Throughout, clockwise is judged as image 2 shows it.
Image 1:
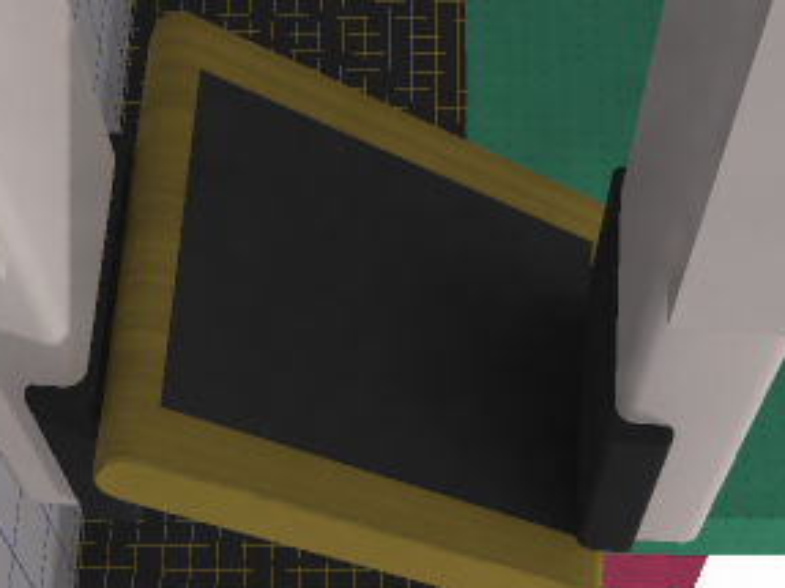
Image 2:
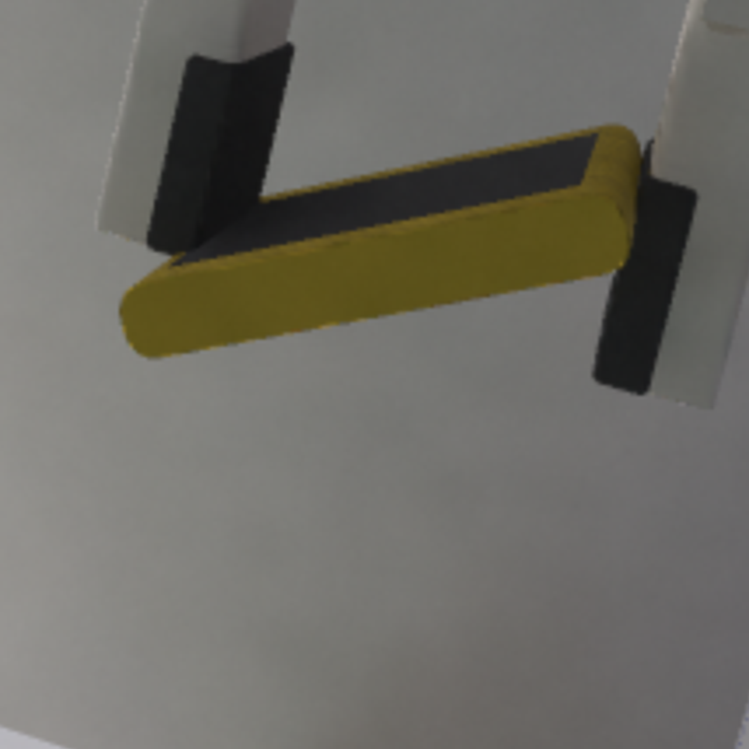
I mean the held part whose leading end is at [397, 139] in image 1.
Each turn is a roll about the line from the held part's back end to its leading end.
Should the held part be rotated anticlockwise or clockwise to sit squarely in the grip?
clockwise
